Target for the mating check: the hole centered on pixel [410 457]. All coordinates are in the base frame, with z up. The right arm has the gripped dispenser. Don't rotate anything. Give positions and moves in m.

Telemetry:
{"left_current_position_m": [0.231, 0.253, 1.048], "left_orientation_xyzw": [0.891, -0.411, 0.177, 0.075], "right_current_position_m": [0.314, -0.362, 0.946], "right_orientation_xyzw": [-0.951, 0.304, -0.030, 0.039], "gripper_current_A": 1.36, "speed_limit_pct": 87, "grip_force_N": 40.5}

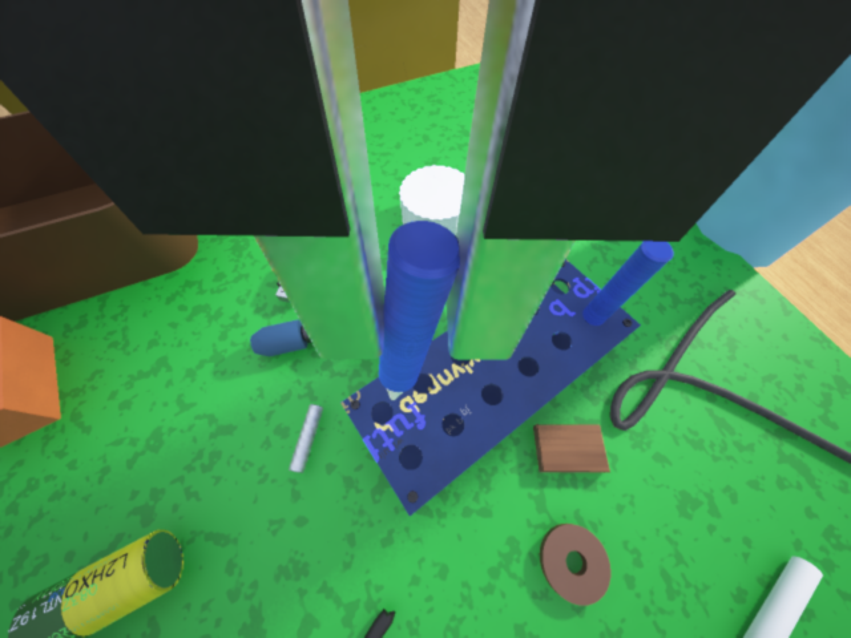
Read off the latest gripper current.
1.36 A
